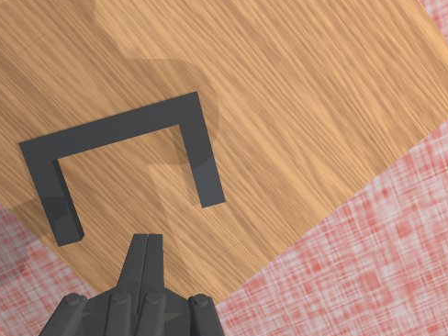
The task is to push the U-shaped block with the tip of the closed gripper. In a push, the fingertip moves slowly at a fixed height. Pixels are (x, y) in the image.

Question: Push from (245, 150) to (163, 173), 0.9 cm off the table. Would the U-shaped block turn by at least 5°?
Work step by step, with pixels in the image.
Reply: In the image, it goes mostly left.
The center of mass is at (120, 156).
The push's line passes below the center of mass.
Pushing left, below the center of mass, turns it clockwise.
Answer: Yes
